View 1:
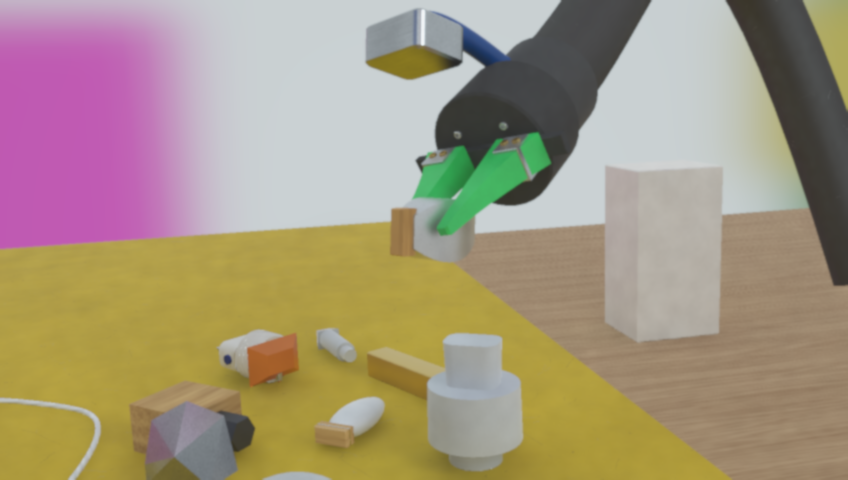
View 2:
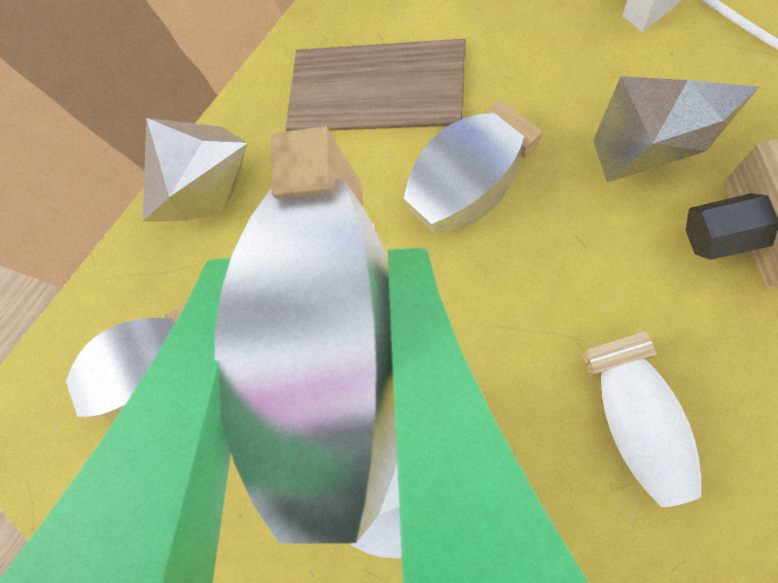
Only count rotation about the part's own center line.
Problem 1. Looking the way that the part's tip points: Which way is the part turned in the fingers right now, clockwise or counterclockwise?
counterclockwise

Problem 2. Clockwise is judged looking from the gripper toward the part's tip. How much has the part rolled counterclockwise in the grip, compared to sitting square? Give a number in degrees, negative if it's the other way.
9

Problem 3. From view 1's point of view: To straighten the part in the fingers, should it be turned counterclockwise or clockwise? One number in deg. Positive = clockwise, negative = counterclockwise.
-9

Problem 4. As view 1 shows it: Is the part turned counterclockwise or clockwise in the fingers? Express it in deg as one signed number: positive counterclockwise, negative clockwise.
-9
